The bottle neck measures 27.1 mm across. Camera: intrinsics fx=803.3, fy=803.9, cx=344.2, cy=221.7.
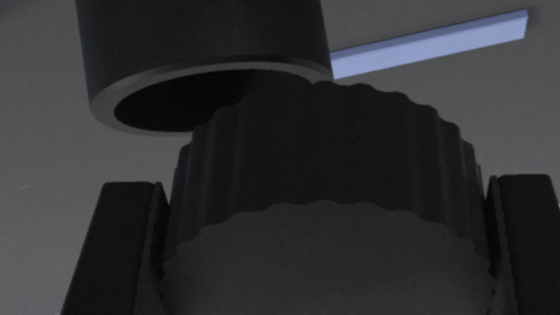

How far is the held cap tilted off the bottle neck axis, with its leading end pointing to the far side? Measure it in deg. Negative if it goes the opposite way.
29
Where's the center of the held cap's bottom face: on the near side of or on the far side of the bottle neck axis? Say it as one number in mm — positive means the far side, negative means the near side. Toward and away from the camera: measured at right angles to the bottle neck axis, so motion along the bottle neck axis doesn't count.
-1
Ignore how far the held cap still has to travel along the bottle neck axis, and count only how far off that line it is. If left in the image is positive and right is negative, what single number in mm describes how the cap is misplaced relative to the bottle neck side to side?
-11 mm
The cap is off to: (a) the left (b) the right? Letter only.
b
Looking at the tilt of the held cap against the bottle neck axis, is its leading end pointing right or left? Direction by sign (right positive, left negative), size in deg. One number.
10
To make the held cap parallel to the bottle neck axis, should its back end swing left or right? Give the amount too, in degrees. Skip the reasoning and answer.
Right, 10 degrees
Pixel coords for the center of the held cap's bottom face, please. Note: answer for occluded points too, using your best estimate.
(328, 191)
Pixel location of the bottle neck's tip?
(215, 103)
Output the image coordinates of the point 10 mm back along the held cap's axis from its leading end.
(328, 268)
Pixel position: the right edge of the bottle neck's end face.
(329, 86)
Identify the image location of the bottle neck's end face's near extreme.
(201, 66)
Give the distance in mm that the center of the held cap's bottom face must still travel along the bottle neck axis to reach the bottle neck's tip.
12 mm
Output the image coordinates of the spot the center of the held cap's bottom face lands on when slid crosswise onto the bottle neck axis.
(232, 208)
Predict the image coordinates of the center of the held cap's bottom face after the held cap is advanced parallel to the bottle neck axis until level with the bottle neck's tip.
(310, 87)
